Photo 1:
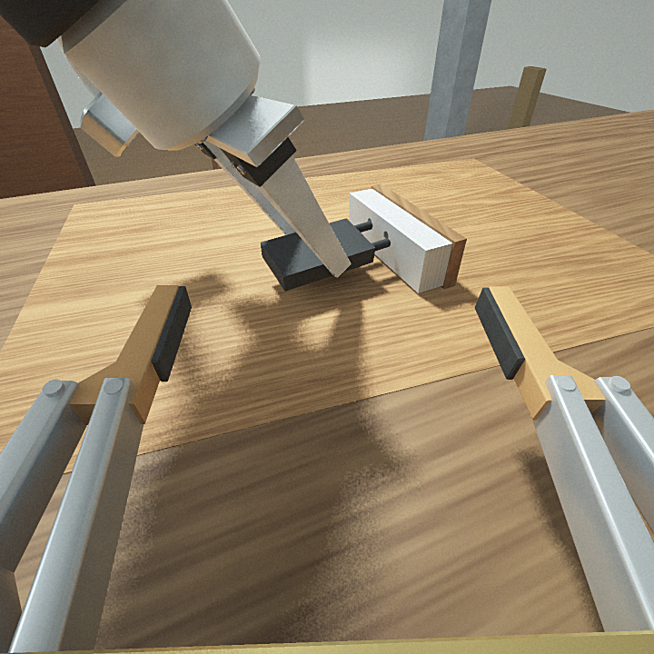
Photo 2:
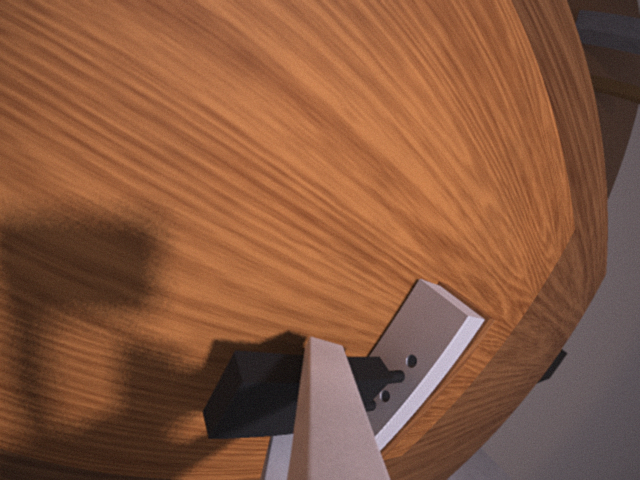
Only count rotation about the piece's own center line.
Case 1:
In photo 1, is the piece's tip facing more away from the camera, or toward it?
Away
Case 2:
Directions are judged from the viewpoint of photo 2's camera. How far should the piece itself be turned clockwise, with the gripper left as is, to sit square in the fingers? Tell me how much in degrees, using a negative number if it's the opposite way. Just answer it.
-11.1
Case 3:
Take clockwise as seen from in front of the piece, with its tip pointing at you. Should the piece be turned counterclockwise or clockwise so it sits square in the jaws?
Clockwise
